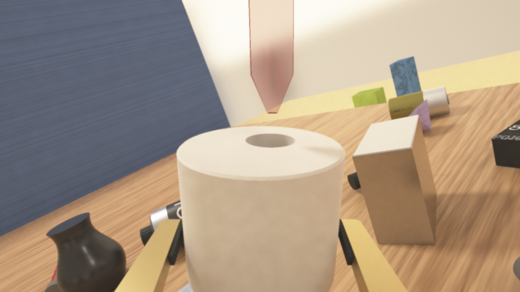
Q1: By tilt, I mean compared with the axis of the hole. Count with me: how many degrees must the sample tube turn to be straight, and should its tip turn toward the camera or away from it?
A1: 4 degrees, away from the camera.
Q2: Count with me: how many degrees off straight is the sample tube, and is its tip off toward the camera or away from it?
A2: 4 degrees, toward the camera.
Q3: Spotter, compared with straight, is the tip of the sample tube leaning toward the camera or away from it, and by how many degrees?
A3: Toward the camera, 4°
